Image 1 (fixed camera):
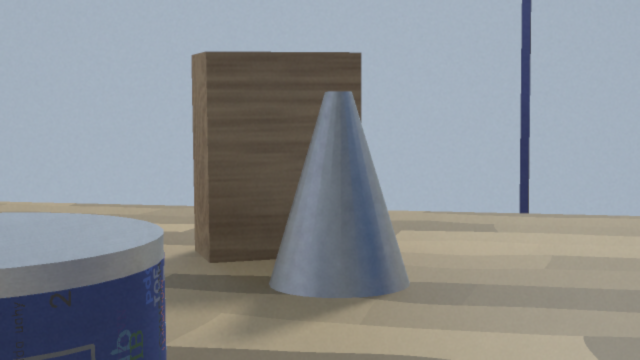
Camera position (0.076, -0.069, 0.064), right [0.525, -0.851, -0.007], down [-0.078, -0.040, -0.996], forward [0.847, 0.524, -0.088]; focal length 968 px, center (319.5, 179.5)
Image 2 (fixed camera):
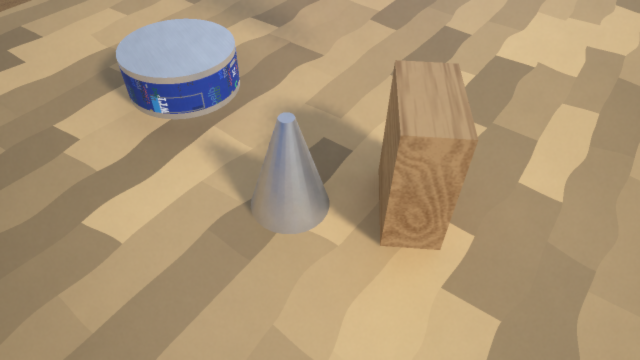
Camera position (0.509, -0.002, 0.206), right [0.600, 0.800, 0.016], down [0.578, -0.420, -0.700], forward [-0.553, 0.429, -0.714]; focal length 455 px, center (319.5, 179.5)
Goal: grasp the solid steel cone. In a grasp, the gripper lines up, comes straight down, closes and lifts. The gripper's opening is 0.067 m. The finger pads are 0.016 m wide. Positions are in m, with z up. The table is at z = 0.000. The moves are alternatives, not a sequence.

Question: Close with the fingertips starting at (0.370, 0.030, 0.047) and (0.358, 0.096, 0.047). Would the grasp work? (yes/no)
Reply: no

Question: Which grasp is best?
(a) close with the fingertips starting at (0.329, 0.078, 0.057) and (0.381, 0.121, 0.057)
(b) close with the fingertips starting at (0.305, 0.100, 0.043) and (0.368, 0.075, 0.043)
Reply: (a)

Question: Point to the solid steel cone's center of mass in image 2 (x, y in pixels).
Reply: (289, 180)

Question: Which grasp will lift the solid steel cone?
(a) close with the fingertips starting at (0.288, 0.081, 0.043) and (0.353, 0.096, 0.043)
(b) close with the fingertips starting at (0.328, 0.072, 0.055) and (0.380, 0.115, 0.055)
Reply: (b)

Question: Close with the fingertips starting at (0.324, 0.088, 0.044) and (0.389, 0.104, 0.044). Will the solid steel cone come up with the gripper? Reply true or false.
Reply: true

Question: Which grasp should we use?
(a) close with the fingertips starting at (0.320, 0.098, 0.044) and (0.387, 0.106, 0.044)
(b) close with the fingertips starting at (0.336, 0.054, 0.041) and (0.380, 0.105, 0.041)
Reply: (a)

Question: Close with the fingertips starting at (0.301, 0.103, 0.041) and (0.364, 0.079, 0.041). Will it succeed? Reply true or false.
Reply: false

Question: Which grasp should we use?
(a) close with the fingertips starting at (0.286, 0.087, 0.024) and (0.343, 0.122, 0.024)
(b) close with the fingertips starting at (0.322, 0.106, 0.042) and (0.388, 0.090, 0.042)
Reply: (b)
